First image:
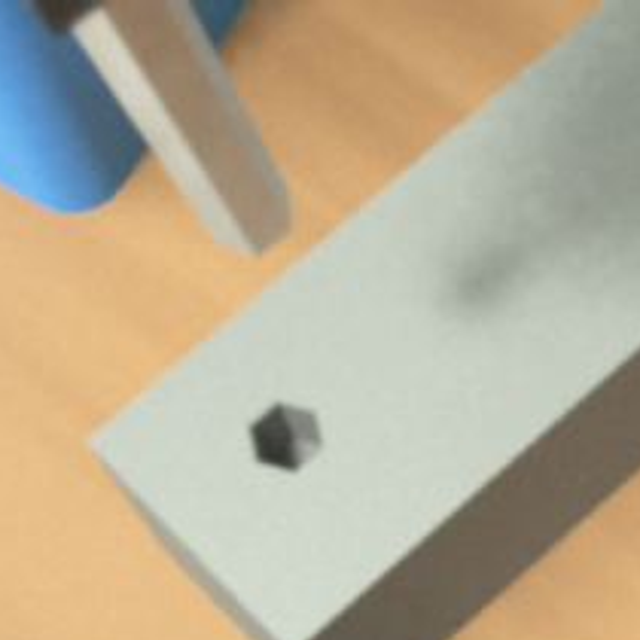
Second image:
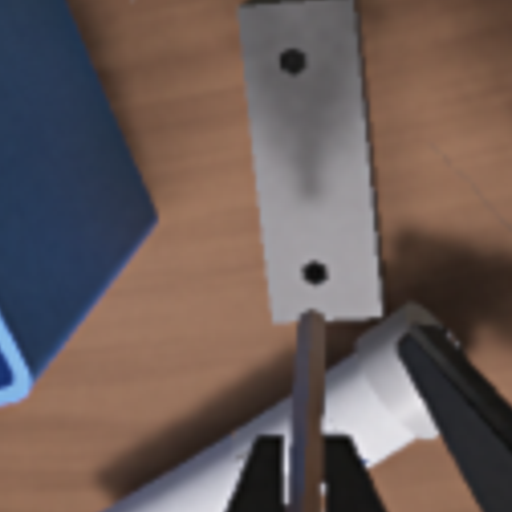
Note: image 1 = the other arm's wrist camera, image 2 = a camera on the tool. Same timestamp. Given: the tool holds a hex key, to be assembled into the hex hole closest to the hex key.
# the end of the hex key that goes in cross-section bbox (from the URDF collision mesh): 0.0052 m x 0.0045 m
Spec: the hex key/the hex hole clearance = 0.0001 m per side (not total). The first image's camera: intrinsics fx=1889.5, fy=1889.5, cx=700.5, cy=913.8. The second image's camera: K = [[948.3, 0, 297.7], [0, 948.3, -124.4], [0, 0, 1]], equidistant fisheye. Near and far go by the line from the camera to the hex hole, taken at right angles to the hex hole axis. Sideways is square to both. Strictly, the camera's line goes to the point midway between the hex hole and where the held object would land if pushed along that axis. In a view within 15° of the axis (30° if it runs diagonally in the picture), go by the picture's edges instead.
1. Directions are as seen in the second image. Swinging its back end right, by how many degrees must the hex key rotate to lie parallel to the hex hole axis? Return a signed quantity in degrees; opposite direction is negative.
-5

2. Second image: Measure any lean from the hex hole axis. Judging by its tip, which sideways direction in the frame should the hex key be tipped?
Right

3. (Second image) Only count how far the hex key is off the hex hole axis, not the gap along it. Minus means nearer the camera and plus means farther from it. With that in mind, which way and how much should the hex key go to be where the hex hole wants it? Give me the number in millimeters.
+3.4 mm

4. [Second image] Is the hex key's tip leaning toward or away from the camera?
It's leaning toward the camera.

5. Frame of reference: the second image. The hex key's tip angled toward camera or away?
toward

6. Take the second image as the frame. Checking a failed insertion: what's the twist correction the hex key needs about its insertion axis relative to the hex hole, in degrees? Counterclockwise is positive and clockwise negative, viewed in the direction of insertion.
5°
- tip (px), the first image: (252, 216)
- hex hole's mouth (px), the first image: (286, 435)
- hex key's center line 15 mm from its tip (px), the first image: (172, 84)
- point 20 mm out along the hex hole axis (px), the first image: (220, 294)
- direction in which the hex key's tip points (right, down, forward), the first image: [0.02, 0.06, 1.00]
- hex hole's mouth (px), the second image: (314, 273)
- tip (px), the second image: (311, 320)
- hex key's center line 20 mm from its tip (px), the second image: (309, 388)
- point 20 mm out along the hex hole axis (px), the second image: (304, 315)
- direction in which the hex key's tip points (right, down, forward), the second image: [0.03, -0.08, 1.00]
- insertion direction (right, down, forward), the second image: [0.11, 0.02, 0.99]
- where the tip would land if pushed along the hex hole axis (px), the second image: (325, 259)
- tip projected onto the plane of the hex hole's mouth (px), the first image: (338, 431)

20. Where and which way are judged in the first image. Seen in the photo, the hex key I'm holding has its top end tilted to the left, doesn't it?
Yes
